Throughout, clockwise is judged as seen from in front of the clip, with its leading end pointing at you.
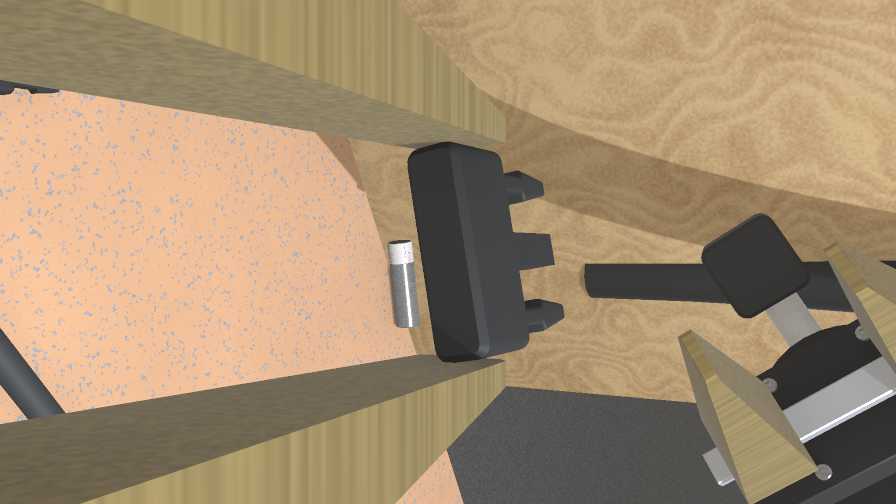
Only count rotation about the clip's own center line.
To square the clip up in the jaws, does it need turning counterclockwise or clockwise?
Counterclockwise
